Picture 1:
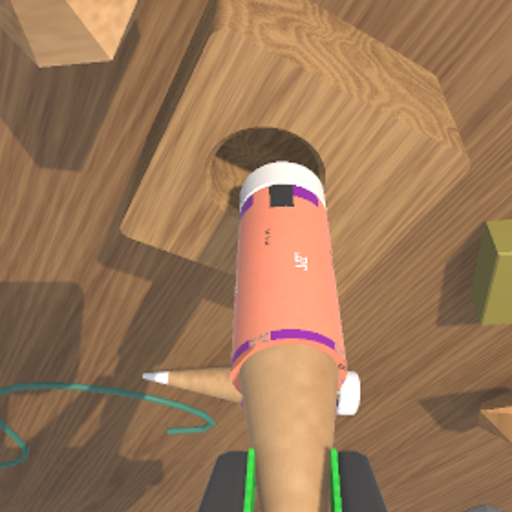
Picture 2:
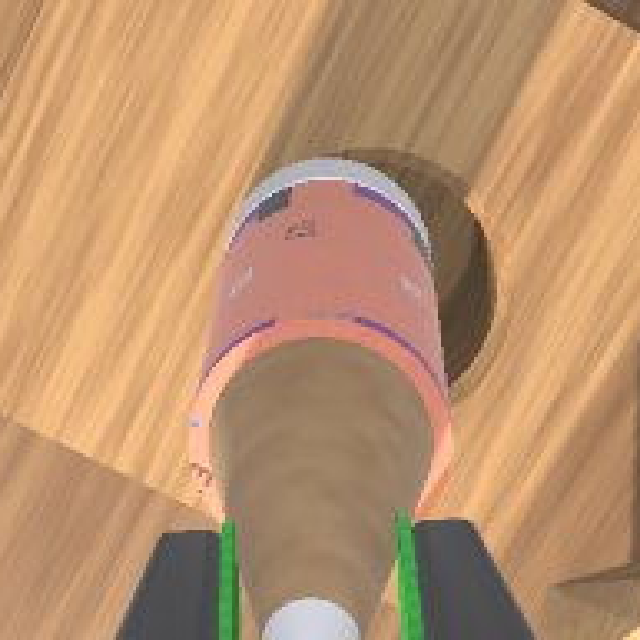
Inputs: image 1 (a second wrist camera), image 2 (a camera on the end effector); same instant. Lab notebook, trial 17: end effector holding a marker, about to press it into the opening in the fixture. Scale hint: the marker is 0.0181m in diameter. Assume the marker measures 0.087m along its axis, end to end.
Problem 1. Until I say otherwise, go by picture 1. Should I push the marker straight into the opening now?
No. Tilt the marker's rear end 3 deg away from the camera, pivoting on its leading end. Shift the marker 3.8 mm left and 3.5 mm towards the camera. Then guide it straight in.
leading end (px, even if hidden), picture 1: (282, 194)
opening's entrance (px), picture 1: (264, 179)
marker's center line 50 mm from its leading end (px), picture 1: (289, 391)
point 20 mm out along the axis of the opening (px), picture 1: (262, 245)
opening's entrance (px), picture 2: (371, 294)
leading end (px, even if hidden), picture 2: (328, 257)
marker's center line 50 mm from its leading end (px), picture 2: (319, 462)
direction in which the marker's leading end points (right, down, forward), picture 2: [0.00, -0.44, 0.90]
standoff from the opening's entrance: 0.7 mm
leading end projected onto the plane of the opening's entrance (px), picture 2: (328, 255)
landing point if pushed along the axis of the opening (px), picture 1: (282, 192)

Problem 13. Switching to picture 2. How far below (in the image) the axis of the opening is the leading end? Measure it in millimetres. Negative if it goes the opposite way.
-3.6

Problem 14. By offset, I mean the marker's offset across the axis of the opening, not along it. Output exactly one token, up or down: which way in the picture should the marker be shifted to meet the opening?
down
